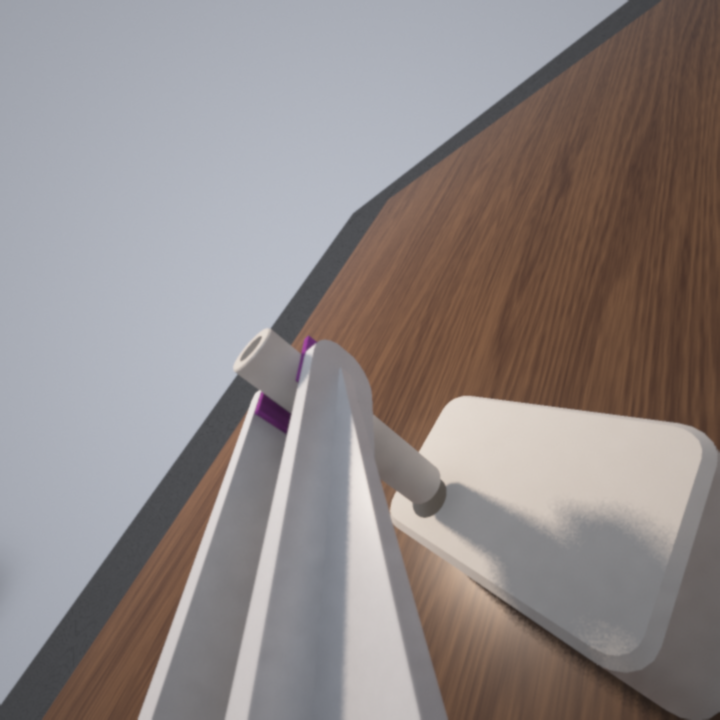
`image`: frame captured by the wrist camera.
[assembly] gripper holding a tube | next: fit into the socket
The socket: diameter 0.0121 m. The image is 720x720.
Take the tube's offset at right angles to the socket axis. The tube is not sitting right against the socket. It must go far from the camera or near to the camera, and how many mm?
Far from the camera, by 2.5 mm.

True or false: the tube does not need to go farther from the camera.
False

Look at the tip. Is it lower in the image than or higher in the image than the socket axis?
higher

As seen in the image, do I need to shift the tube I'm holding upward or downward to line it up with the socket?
downward

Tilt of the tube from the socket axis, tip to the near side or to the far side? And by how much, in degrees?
far side, 1.4 deg
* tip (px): [422, 483]
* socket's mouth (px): [428, 496]
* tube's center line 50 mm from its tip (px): [283, 374]
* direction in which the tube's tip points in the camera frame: [0.67, 0.61, 0.42]
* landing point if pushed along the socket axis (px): [438, 495]
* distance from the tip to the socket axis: 3.2 mm
